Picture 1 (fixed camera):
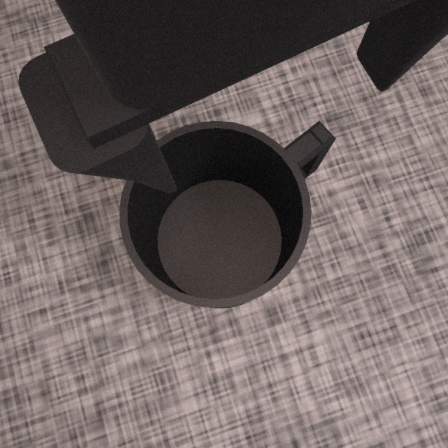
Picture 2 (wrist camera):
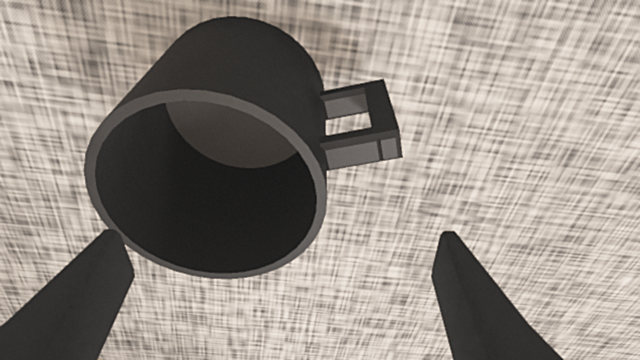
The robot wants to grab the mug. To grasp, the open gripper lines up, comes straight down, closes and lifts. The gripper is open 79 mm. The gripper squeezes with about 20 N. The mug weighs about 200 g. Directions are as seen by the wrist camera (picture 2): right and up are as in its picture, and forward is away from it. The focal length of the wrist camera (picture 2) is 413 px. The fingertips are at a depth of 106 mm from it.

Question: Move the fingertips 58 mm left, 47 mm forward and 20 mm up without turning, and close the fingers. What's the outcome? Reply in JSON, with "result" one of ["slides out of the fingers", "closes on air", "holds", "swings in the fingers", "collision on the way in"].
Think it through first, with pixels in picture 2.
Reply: Open fingertips: (29, 177) and (242, 177)
Their height above the table: 65 mm
Way in: clear.
The fingers overlap it by 14 mm from their tips.
Width at the pads: 3 mm
Once gripped, the pads press on it about 10° from head-on.
Weight: about 200 g
Center of mass: (244, 131), 45 mm horizontally from the middle of where it's gripped
The pads can hold that.
Answer: {"result": "holds"}
